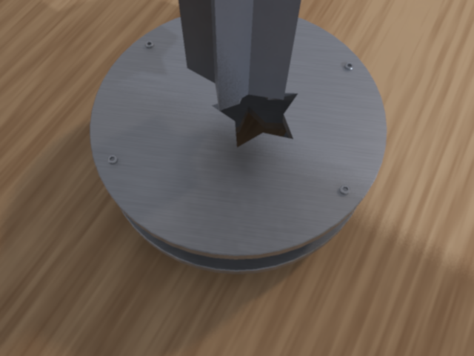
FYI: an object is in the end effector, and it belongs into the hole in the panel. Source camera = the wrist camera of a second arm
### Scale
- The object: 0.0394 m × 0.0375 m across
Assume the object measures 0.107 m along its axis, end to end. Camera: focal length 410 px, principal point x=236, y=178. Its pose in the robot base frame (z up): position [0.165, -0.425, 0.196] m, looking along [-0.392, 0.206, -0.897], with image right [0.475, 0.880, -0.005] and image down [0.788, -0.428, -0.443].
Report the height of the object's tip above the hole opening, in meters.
0.0266 m

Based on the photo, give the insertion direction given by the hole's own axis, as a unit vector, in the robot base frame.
[0.00, 0.00, -1.00]

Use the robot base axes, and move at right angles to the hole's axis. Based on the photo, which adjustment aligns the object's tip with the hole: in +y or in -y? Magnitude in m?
+y, 0.0076 m

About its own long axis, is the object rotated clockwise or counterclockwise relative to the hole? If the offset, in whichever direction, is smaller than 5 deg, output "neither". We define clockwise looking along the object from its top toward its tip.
neither

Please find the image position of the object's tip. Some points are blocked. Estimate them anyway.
x=240, y=73

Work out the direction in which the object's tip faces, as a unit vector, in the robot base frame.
[0.02, -0.03, -1.00]

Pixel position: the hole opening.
x=257, y=111

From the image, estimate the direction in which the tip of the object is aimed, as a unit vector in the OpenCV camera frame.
[-0.01, 0.48, 0.88]

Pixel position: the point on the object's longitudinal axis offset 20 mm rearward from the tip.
x=241, y=33

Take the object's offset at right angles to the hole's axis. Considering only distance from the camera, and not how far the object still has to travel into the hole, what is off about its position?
It is too close to the camera

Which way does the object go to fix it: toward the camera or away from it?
Away from the camera, 1.9 mm.

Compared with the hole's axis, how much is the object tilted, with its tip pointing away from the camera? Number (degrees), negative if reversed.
-2

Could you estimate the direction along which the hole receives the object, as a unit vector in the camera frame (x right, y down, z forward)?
[0.01, 0.44, 0.90]
